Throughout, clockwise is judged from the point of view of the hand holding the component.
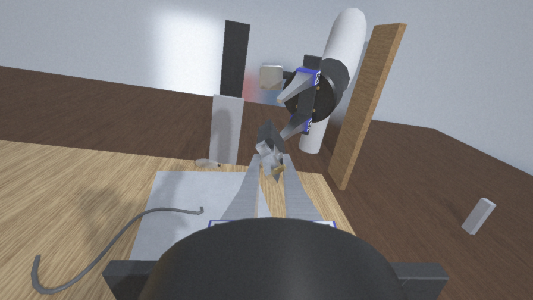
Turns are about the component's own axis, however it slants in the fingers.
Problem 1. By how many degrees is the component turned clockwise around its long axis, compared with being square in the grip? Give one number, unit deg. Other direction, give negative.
-30
